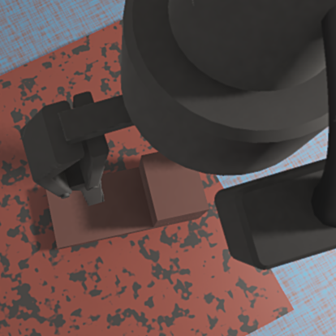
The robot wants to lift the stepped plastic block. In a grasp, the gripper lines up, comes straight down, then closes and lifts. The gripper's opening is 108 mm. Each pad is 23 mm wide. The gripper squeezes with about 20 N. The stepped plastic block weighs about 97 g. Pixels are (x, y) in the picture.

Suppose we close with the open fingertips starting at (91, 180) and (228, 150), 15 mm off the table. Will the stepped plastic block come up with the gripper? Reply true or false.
true
